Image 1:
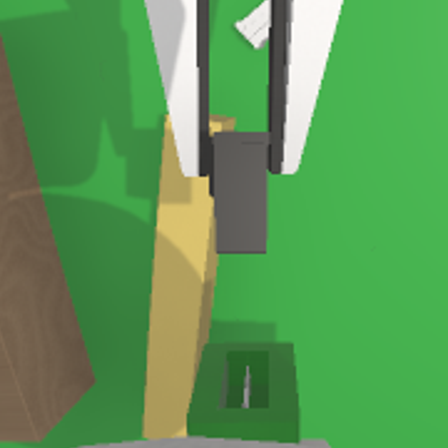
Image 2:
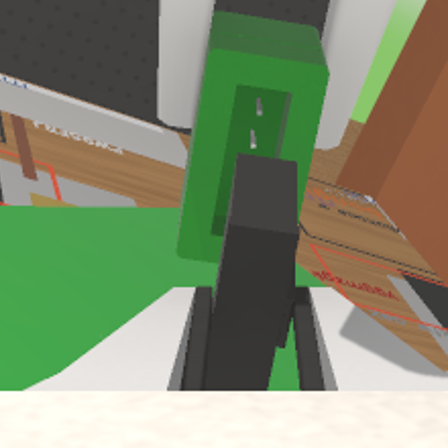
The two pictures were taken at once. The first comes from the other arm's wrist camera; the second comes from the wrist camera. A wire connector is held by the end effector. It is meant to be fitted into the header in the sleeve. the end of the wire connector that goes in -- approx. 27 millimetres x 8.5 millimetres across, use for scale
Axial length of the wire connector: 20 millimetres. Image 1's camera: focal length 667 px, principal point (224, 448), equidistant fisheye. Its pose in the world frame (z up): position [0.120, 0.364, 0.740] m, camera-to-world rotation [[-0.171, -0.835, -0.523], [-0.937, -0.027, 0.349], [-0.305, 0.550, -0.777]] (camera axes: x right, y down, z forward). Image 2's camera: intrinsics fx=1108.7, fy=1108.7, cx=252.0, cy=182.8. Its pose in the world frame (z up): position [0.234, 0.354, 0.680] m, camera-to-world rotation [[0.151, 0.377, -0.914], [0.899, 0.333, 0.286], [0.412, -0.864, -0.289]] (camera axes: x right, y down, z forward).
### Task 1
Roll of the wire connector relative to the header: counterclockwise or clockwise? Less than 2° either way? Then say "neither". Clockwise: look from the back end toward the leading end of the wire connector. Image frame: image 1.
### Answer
neither
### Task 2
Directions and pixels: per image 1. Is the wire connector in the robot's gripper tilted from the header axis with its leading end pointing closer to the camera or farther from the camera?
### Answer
Closer
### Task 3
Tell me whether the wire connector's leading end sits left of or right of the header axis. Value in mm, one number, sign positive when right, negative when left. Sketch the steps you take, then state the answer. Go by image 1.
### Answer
Leading end at (242, 245), header at (246, 377)
Gap along the axis ≈ 26.5 mm
Pushed straight in, it lands at (246, 377)
Its miss has a component of 1.0 px right
Scale that way ≈ 5.05 px/mm
Offset = 1.0 / 5.05 = 0.2 mm
=> +0.2
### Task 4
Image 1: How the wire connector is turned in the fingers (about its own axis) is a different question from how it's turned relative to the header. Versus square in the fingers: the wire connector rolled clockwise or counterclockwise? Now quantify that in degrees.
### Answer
Clockwise, 9°
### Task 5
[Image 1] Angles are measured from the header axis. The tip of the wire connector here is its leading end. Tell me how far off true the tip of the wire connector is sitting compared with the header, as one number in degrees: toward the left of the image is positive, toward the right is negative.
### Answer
3°
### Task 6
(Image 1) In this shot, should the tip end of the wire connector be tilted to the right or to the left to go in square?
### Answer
It should be tilted to the right.
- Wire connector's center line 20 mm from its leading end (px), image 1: (242, 137)
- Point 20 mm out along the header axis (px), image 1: (242, 279)
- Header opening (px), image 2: (250, 165)
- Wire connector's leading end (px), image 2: (252, 235)
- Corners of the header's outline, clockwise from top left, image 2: (236, 83), (292, 92), (262, 242), (210, 234)
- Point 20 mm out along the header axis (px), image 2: (253, 216)
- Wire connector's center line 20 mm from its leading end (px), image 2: (247, 319)
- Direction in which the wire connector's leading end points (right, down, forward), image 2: [0.04, -0.50, 0.86]
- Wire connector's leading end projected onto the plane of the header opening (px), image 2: (249, 165)
